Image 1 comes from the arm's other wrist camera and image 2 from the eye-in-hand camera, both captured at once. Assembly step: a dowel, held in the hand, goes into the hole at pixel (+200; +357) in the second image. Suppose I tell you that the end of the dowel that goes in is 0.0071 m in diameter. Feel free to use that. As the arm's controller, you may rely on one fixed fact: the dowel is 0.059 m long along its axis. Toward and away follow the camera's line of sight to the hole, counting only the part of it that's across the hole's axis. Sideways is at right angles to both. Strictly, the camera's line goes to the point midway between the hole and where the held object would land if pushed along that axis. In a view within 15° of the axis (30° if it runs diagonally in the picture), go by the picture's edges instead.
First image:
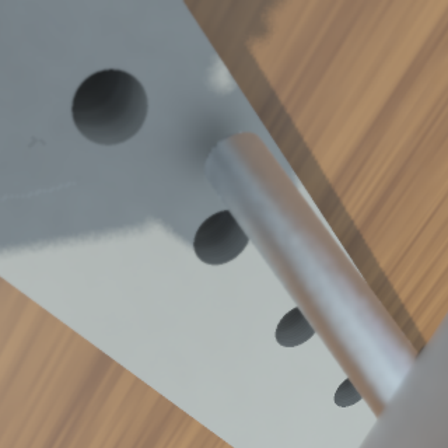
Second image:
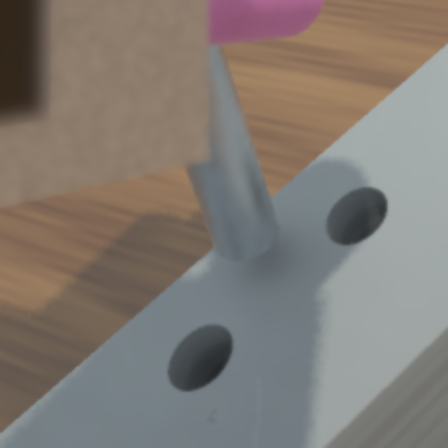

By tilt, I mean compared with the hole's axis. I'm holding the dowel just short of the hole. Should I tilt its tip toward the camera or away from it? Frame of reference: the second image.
Toward the camera.

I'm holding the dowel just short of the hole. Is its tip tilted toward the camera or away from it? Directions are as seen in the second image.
Away from the camera.

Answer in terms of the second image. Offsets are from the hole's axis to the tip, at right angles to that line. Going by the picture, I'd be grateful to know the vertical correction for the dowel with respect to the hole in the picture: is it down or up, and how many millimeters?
Down, 11 mm

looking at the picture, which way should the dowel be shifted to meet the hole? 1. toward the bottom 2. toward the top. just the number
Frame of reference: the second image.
1

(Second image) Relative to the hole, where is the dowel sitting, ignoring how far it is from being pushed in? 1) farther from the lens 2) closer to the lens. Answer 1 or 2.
1

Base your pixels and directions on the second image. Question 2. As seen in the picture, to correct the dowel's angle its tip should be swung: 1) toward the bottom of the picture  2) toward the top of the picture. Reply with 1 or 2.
2
